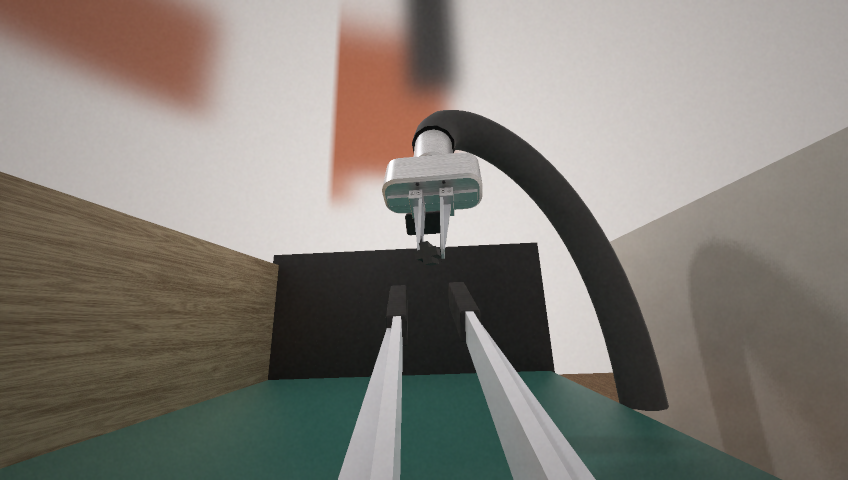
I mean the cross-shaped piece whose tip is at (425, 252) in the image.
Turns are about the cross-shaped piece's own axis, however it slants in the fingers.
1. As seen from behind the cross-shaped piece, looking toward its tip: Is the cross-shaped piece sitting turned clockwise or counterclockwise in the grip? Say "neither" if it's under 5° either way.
clockwise

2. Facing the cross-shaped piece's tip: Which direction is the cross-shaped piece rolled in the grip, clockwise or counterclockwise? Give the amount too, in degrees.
counterclockwise, 11°

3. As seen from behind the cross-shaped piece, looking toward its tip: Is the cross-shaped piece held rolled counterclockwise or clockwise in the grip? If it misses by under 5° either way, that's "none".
clockwise
